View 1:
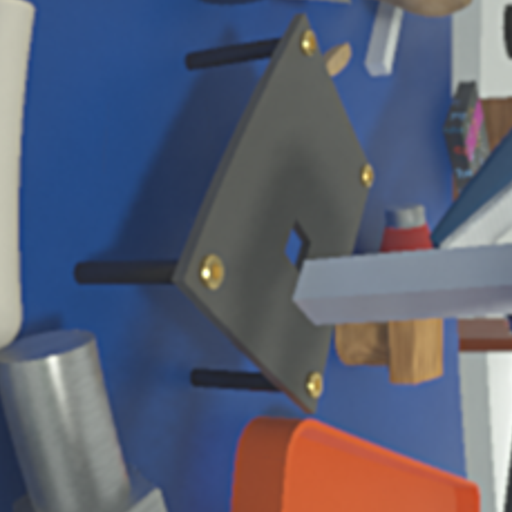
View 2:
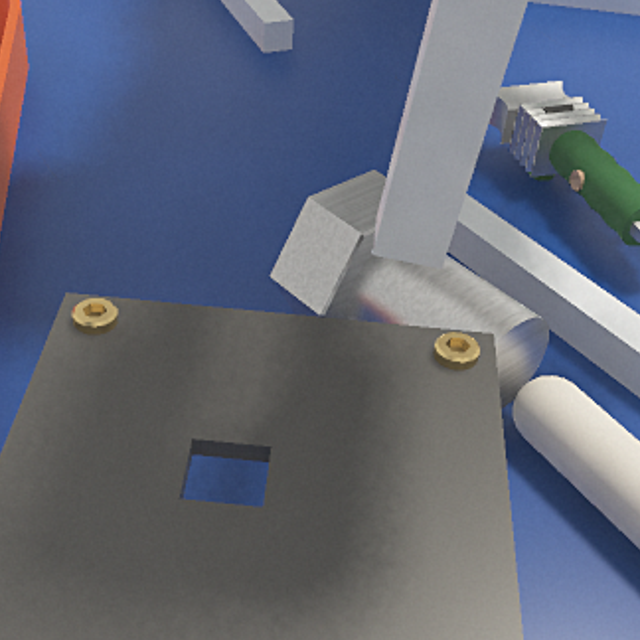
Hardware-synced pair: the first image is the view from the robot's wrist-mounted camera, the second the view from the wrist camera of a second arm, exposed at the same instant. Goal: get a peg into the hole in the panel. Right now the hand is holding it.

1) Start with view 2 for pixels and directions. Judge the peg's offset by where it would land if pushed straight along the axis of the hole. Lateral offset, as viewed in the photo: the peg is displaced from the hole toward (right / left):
Right
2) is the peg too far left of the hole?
no
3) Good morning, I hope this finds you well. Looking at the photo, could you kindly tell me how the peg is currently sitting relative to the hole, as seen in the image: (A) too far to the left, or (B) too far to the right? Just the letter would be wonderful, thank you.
B
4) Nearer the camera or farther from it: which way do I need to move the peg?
Nearer the camera.
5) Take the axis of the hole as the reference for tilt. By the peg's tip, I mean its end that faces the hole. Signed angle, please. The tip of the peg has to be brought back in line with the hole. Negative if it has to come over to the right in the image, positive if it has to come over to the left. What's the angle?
-5.9°
